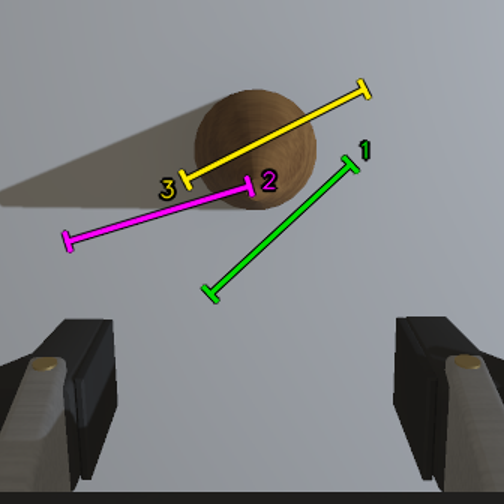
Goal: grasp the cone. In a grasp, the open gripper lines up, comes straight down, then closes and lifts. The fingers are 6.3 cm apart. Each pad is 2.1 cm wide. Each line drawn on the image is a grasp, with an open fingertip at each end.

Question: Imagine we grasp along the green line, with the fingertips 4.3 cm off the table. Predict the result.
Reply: A finger catches its edge, and pushes it aside.
